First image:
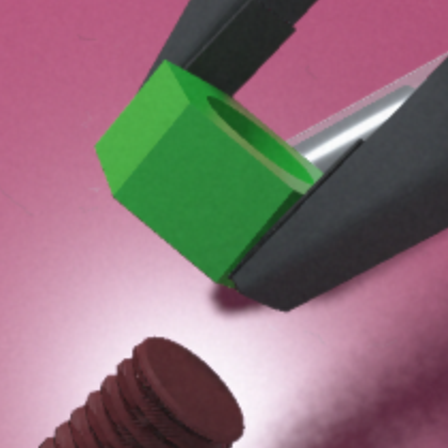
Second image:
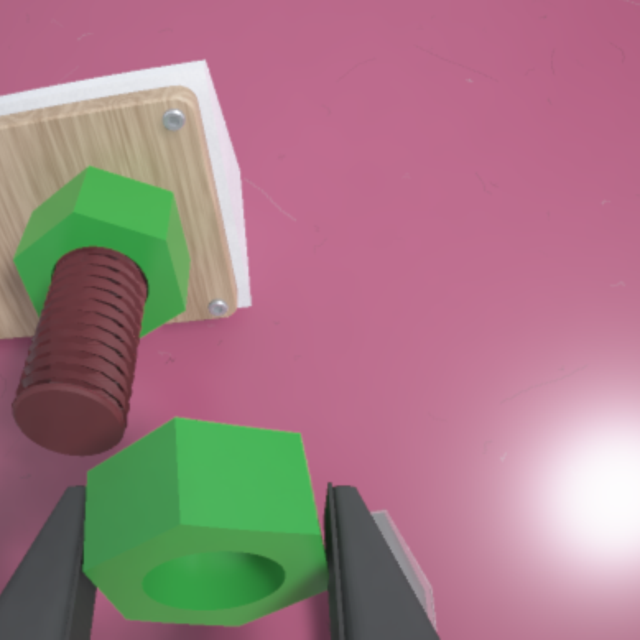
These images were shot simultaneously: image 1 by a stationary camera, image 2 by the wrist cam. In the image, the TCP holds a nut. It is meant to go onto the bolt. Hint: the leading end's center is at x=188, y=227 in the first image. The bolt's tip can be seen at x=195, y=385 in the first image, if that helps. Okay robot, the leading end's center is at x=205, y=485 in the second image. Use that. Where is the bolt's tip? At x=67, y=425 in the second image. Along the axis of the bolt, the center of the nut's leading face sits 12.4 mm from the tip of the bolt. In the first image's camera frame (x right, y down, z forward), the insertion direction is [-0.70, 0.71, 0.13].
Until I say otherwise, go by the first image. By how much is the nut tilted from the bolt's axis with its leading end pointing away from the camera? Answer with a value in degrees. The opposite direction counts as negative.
-4.1
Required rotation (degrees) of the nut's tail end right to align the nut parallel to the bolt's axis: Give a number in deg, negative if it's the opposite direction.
4.5
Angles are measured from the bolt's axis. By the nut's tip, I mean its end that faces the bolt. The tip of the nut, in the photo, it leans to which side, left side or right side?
right
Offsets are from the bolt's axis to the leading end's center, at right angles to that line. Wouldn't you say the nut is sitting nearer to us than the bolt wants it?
No
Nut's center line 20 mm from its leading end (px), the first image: x=259, y=141
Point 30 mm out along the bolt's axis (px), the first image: x=319, y=259
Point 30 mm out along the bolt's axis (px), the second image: x=40, y=557
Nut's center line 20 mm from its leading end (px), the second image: x=213, y=581
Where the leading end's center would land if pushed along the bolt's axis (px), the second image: x=208, y=433
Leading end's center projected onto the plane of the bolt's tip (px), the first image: x=141, y=275
